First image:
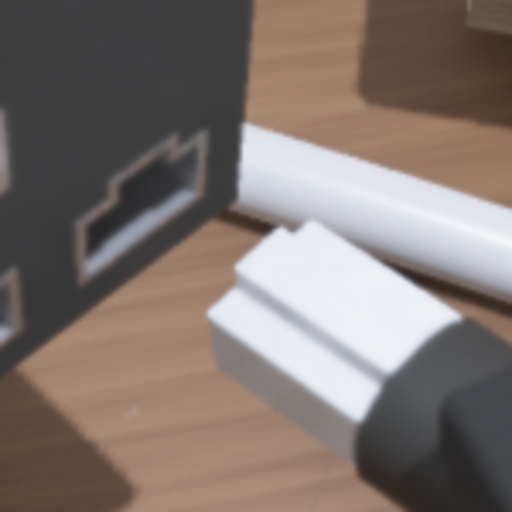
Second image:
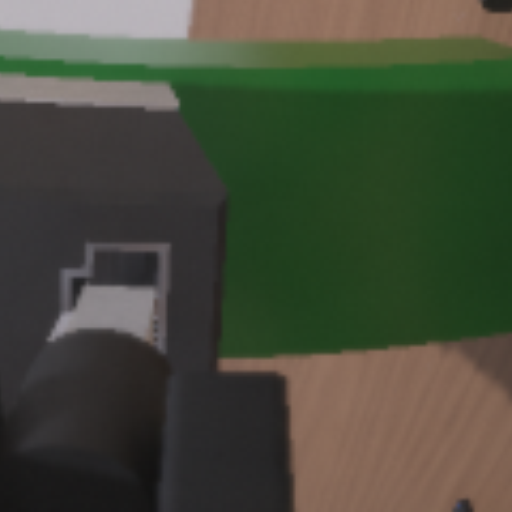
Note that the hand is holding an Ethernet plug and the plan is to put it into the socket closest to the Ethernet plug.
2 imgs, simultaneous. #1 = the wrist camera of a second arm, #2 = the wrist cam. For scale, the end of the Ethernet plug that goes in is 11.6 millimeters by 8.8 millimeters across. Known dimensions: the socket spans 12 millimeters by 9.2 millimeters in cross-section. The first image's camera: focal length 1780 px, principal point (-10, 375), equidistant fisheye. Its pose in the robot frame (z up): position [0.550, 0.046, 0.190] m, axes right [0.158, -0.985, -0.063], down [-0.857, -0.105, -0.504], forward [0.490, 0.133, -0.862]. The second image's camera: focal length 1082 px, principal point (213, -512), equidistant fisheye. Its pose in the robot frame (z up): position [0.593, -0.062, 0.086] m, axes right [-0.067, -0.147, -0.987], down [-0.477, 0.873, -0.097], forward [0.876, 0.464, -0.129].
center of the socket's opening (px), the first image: (142, 208)
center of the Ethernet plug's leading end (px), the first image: (261, 292)
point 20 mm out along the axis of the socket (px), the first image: (321, 371)
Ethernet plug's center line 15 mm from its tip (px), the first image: (413, 396)
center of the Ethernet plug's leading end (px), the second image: (121, 339)
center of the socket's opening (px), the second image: (125, 300)
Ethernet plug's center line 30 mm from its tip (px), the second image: (80, 480)
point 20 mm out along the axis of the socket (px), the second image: (143, 380)
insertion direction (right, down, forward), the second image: [-0.15, 0.34, 0.93]
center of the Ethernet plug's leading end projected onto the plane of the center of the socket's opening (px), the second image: (111, 293)
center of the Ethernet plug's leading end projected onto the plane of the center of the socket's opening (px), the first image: (149, 192)
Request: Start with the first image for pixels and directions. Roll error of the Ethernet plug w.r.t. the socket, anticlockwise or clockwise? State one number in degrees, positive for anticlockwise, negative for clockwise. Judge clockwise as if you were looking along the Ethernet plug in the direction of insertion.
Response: 1.9
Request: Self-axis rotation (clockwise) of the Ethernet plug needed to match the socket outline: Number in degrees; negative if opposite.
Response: 1.9
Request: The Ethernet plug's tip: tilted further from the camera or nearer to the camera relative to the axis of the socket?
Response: further
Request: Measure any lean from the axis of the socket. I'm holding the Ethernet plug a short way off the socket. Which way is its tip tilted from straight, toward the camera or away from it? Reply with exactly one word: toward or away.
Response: away
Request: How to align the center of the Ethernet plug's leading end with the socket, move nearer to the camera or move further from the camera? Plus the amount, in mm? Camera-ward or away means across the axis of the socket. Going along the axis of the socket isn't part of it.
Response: further, 0.9 mm
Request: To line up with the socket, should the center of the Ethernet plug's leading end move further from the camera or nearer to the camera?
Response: further
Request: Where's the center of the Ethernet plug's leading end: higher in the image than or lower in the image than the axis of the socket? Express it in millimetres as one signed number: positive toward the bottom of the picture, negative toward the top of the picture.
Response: -1.4
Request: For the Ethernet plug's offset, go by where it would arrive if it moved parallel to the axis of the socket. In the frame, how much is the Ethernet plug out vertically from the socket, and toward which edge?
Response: 1.4 mm, toward the top edge
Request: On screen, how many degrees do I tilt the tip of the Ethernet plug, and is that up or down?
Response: 6.9°, up
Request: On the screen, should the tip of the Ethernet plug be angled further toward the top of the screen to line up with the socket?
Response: Yes
